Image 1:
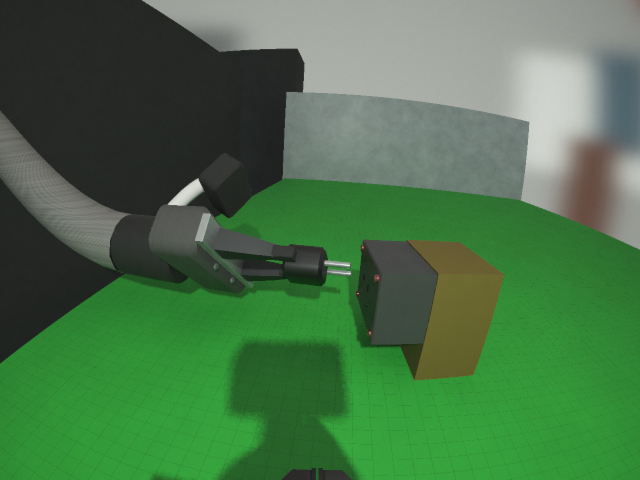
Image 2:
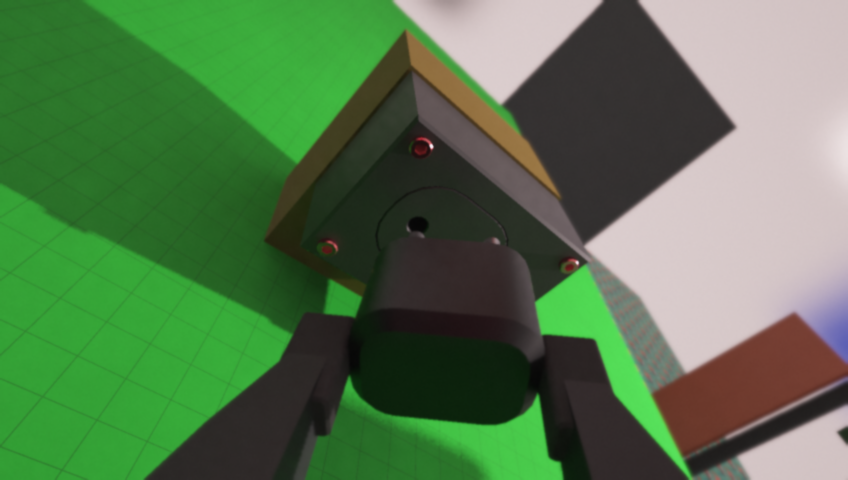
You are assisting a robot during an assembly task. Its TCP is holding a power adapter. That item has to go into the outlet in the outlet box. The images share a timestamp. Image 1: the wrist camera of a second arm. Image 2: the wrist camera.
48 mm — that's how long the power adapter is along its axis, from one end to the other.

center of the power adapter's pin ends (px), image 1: (351, 270)
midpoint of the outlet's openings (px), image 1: (365, 282)
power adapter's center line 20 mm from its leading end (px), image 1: (323, 267)
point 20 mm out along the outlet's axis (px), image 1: (338, 281)
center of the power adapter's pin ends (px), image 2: (453, 240)
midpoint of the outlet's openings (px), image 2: (443, 243)
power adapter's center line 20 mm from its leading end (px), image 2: (450, 285)
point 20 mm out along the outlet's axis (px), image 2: (451, 291)
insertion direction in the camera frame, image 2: [-0.07, -0.59, 0.81]
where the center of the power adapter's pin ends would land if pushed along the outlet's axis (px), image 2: (449, 217)
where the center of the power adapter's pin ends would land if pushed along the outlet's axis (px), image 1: (365, 270)

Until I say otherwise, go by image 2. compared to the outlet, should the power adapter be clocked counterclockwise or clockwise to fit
clockwise

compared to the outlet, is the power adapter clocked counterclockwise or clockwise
counterclockwise

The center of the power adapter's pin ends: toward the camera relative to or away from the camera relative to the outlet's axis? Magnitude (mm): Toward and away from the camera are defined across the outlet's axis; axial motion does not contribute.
toward, 8.2 mm

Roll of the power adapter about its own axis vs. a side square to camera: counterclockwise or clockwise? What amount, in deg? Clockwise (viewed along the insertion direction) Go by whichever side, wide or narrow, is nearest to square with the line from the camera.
0.0°

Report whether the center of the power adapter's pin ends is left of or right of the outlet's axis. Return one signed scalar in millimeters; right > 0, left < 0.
2.9

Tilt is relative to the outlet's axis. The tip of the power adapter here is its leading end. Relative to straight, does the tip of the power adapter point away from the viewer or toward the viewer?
away

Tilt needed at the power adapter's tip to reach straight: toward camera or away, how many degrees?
Toward, 8.8°

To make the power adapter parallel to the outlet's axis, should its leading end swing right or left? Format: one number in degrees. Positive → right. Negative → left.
-7.8

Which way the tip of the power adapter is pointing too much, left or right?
It points too much to the right.
